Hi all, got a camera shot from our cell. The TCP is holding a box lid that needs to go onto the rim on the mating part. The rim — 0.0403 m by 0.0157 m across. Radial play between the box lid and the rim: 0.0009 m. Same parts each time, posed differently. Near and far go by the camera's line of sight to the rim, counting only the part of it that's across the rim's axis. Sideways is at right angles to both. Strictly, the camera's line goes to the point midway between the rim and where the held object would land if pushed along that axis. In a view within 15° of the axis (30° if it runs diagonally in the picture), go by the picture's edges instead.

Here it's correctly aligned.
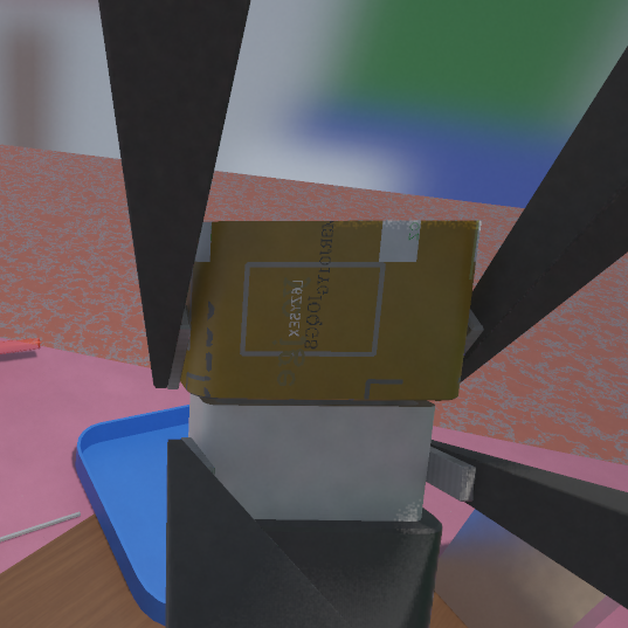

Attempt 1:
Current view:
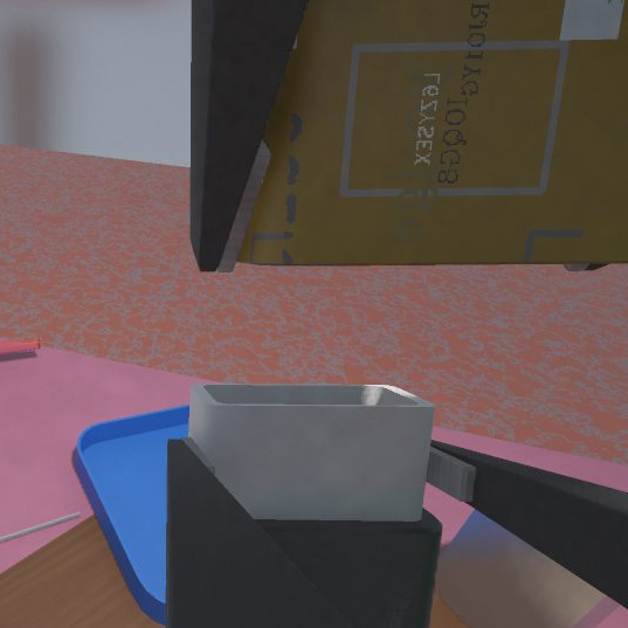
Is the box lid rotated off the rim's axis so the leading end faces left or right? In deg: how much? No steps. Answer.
0°
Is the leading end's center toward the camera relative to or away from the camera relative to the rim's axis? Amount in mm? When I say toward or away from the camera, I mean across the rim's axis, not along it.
toward, 22.6 mm

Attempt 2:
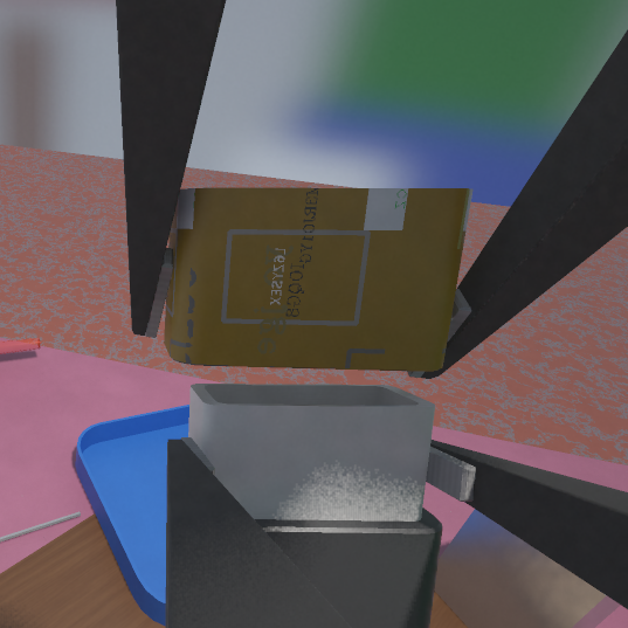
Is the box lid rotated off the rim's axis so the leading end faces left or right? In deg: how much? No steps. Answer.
left, 2°
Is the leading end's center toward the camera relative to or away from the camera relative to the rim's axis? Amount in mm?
away, 0.5 mm

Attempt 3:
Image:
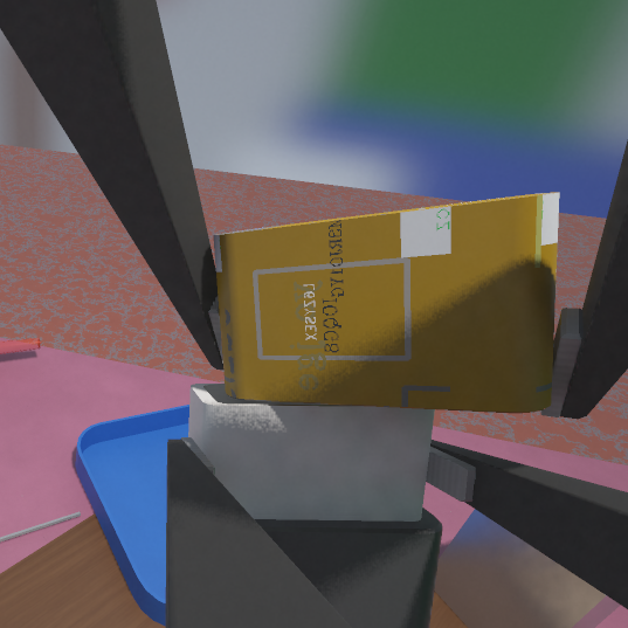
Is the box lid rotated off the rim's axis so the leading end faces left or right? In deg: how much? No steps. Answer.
right, 6°
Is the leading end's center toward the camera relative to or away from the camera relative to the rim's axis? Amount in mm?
toward, 2.2 mm

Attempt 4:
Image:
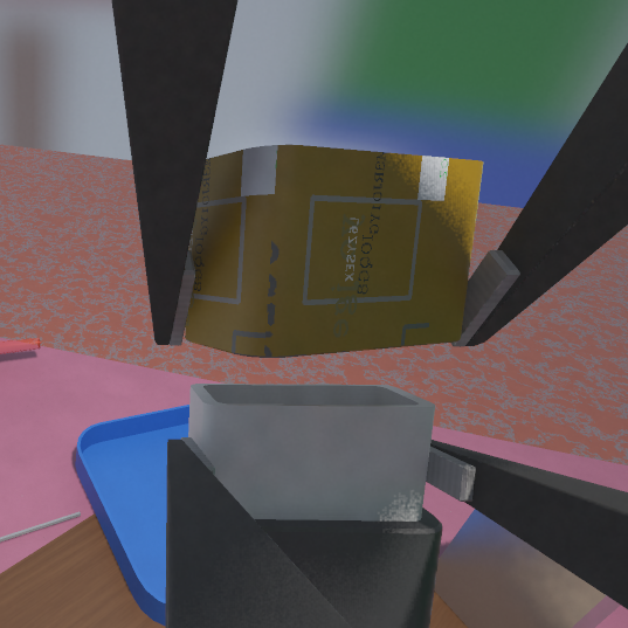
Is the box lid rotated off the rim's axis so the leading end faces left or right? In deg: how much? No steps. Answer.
0°
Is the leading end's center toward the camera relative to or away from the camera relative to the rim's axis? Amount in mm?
toward, 4.5 mm

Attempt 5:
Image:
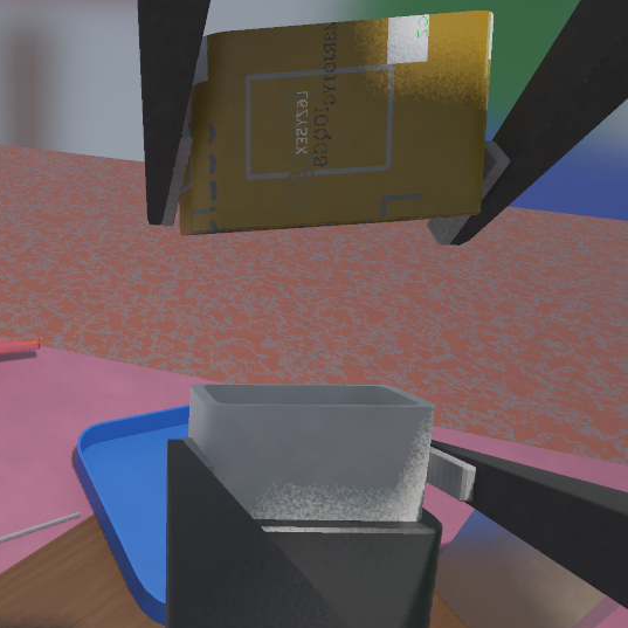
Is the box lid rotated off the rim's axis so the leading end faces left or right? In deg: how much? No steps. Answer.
right, 3°
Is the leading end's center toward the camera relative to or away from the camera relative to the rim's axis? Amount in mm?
away, 0.2 mm
